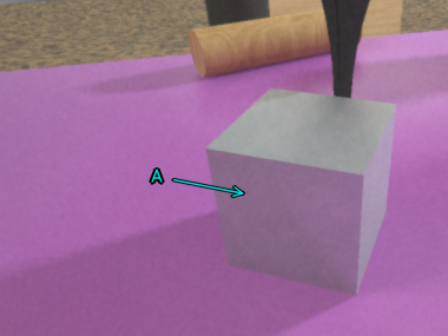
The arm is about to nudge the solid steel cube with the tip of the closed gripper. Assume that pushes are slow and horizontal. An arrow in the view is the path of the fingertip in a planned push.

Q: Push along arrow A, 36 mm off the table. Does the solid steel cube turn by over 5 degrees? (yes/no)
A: yes
